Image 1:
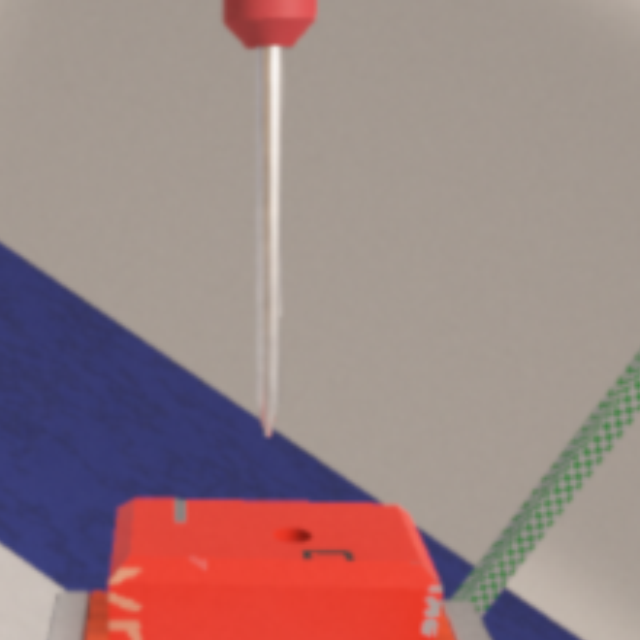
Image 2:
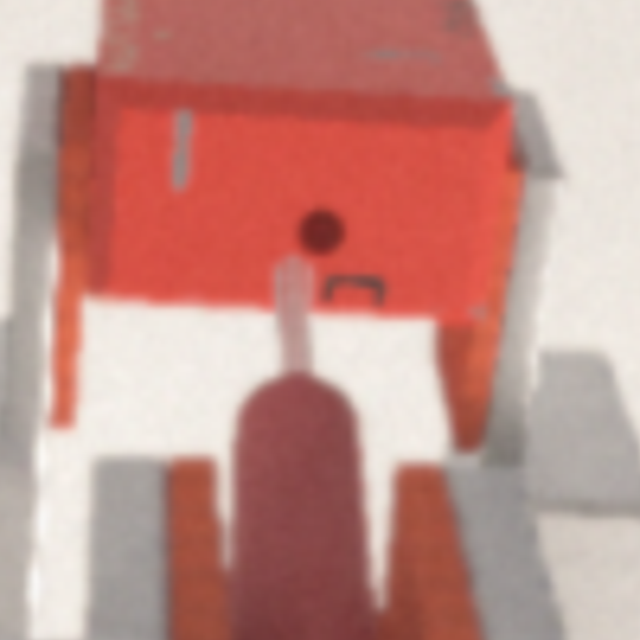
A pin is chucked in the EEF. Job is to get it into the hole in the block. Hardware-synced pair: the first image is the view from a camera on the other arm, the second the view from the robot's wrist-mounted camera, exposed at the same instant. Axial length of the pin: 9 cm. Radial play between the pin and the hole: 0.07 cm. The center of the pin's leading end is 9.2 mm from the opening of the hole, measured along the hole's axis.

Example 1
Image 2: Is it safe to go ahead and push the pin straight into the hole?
Not yet. Swing the pin's back end 5° away from the viewer, pivoting on its tip. Move the pin 2 mm to the right and 2 mm away from the viewer. Then push it straight in.
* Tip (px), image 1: (268, 436)
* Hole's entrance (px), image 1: (292, 535)
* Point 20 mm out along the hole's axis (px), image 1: (308, 324)
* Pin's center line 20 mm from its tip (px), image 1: (268, 207)
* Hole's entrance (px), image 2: (321, 232)
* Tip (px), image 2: (292, 256)
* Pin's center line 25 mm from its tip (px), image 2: (295, 378)
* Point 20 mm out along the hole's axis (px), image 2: (340, 344)
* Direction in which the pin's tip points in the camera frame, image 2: [0.05, -0.39, 0.92]
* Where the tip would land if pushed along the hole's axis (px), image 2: (285, 208)
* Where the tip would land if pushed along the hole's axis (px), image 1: (262, 527)
